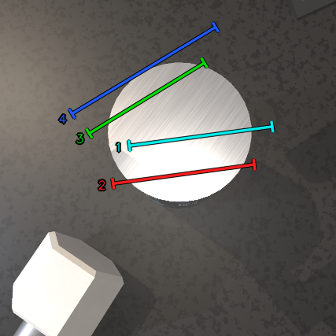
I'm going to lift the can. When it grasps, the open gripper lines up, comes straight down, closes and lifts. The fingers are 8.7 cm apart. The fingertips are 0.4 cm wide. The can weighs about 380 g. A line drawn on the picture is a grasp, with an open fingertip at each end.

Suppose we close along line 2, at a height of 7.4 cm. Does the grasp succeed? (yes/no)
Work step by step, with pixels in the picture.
Open fingertips: [113, 183] and [254, 164]
Way in: clear.
The fingers overlap it by 3.6 cm from their tips.
Width at the pads: 6.5 cm
Once gripped, the pads press on it about 20° from head-on.
Weight: about 380 g
Center of mass: [179, 151], 1.9 cm horizontally from the middle of where it's gripped
The pads can hold that.
Answer: yes
